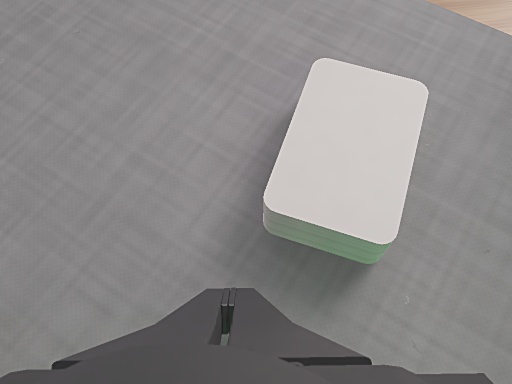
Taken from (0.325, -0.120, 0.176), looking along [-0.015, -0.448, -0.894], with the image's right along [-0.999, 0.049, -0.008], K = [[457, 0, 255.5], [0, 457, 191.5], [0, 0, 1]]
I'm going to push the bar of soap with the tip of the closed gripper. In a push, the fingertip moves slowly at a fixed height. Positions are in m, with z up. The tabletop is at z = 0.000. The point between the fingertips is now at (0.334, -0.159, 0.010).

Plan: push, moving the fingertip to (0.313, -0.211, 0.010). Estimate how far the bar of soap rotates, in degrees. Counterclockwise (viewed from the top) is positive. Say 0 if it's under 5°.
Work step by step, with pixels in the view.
The push goes from (230, 301) to (277, 173).
In the view, it goes mostly up.
The center of mass is at (345, 156).
The push's line passes left of the center of mass.
Pushing up, left of the center of mass, turns it clockwise.
Answer: -17
